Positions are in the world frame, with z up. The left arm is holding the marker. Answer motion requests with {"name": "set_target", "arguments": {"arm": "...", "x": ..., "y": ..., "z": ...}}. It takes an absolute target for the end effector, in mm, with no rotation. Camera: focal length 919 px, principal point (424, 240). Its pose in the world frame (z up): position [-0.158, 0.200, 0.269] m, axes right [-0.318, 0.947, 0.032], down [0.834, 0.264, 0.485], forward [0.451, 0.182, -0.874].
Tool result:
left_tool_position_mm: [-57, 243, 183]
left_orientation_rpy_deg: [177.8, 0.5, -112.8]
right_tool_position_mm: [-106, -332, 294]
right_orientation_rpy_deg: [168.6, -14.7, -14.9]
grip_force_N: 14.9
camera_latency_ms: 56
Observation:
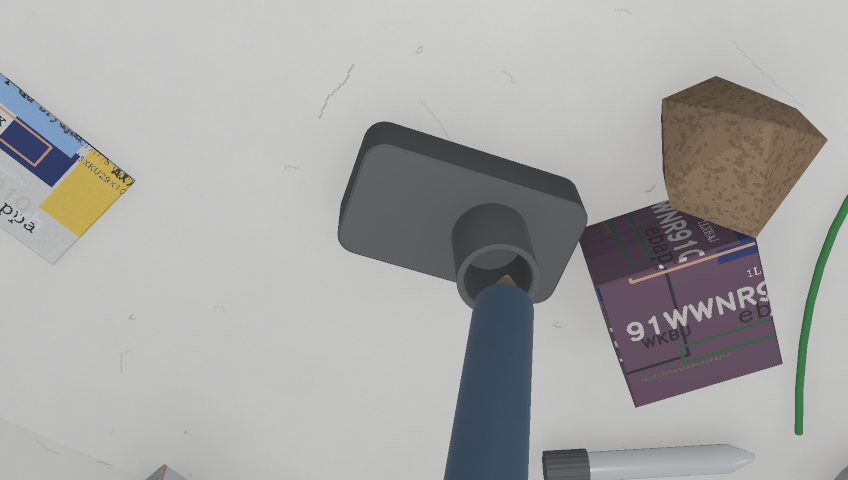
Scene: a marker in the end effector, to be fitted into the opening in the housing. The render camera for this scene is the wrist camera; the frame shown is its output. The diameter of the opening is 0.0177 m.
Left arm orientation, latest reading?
[177.8, 0.5, -112.8]
